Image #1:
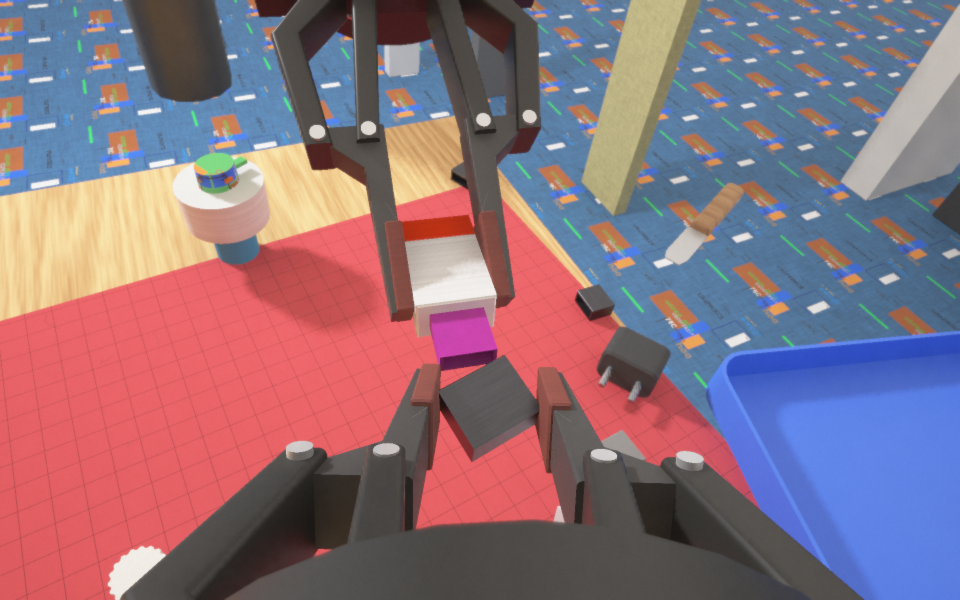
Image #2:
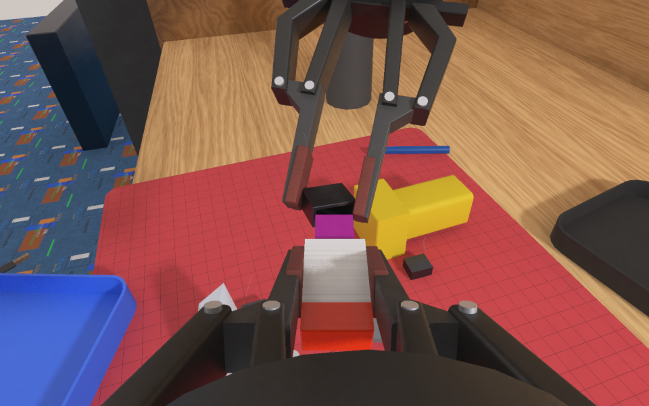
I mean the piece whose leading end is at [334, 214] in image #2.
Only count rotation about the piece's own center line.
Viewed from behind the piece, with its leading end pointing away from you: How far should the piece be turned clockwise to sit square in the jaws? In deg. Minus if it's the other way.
-3
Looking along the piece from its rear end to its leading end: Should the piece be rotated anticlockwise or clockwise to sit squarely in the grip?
Anticlockwise
